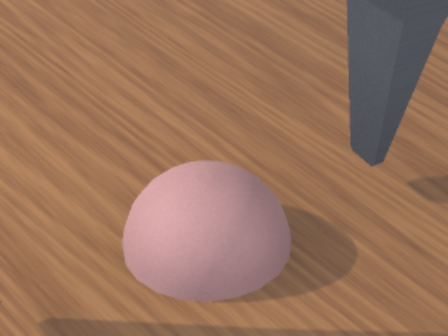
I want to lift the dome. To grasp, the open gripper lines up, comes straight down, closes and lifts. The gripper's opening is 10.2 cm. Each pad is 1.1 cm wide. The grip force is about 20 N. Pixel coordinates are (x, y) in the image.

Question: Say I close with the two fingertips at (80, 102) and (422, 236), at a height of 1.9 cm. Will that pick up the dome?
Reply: No.
